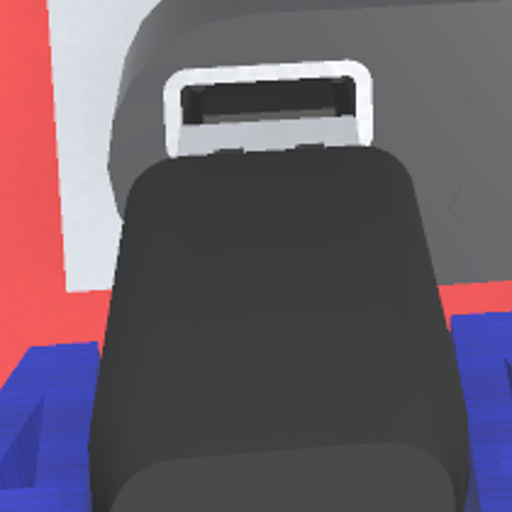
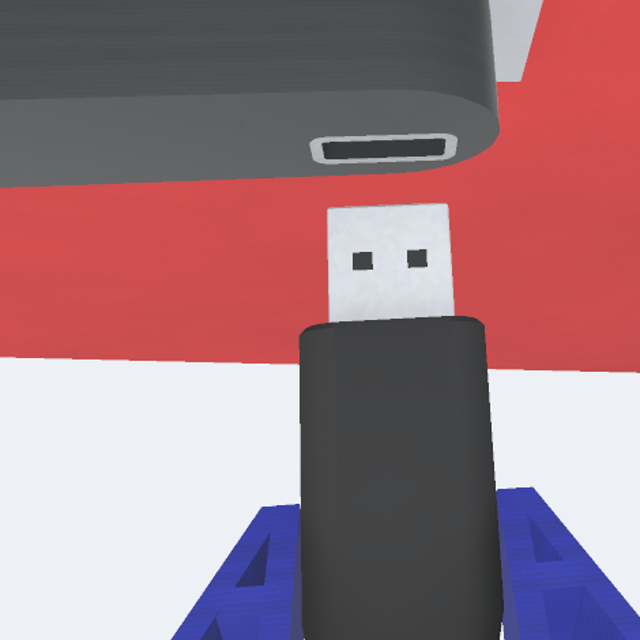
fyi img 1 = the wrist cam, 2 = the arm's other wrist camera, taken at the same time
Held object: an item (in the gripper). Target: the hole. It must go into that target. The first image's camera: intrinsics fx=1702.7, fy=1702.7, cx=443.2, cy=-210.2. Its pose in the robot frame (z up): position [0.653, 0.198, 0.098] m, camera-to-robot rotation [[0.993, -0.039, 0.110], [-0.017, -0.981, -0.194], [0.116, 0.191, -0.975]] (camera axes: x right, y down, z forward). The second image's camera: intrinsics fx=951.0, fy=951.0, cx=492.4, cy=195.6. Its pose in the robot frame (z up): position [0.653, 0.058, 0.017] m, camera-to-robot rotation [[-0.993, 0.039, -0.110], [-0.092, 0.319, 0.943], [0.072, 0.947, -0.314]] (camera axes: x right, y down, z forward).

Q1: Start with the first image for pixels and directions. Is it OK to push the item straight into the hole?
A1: Yes. It's lined up and straight, so slide it straight in.
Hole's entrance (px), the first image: (269, 113)
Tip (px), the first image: (269, 150)
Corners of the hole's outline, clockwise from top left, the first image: (179, 85), (355, 75), (357, 141), (183, 151)
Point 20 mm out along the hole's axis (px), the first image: (274, 236)
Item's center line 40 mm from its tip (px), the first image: (282, 490)
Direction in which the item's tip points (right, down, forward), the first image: [-0.12, -0.18, 0.98]
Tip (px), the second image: (388, 210)
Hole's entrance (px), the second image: (384, 148)
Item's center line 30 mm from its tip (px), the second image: (400, 522)
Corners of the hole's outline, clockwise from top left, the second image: (321, 141), (446, 137), (444, 155), (324, 159)
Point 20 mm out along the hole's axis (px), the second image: (391, 340)
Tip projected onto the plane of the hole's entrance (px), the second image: (385, 148)
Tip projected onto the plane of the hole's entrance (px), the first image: (267, 113)
